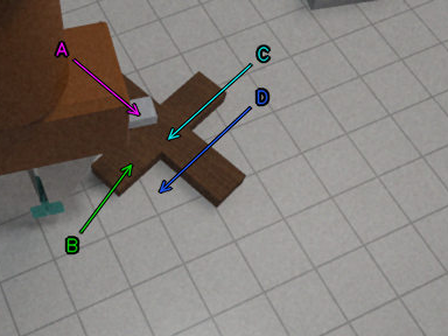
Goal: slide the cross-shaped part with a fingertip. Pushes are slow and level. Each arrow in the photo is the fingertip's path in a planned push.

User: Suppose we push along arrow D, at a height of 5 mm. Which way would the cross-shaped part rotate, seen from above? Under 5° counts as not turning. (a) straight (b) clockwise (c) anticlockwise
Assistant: b
